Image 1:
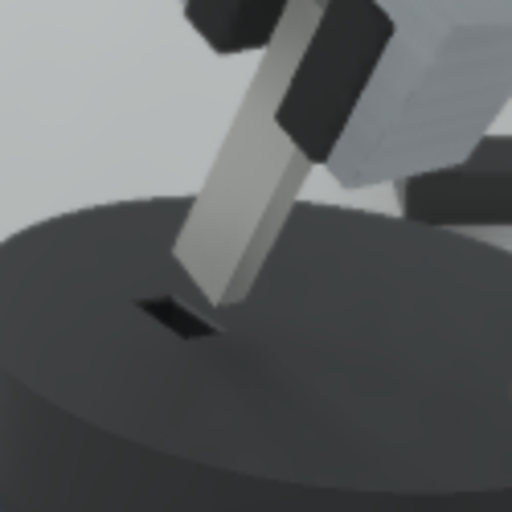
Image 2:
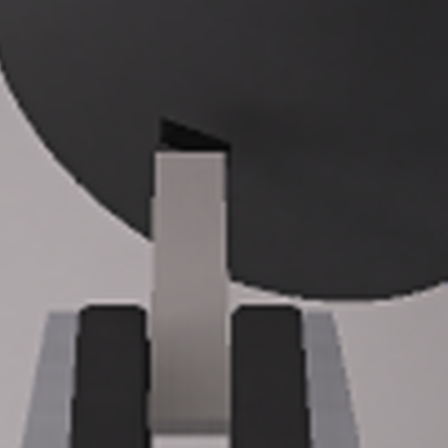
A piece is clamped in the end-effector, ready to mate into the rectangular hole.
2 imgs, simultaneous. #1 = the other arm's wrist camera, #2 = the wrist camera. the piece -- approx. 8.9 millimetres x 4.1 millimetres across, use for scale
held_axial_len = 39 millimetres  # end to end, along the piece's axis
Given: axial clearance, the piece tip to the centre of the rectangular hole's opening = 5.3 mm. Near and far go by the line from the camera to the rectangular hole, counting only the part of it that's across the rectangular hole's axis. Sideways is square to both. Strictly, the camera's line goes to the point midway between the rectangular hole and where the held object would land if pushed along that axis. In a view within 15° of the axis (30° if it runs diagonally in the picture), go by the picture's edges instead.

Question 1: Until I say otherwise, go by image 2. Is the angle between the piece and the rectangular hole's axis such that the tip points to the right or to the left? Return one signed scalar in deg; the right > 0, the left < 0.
-23

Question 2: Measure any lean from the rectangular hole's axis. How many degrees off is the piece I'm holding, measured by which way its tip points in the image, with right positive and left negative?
-23°

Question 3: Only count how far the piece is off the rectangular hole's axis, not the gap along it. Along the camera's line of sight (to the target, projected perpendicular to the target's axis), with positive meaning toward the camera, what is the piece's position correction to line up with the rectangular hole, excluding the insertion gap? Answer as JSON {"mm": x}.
{"mm": -3}
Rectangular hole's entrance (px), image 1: x=179, y=316
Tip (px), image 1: x=207, y=275
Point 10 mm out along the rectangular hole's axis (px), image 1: x=187, y=235
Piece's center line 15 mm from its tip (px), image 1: x=253, y=181
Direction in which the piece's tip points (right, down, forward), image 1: [-0.22, 0.73, 0.64]
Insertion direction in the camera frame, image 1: [-0.05, 0.95, 0.32]
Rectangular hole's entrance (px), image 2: x=194, y=145
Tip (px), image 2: x=189, y=162
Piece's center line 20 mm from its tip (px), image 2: x=189, y=284
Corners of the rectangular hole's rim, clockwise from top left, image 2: x=163, y=120, x=229, y=145, x=225, y=171, x=161, y=146
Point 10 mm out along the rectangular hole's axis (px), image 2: x=163, y=193
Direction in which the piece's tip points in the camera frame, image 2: [0.00, -0.82, 0.57]
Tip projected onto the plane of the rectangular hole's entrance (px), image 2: x=205, y=137
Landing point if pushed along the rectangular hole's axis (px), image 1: x=203, y=318
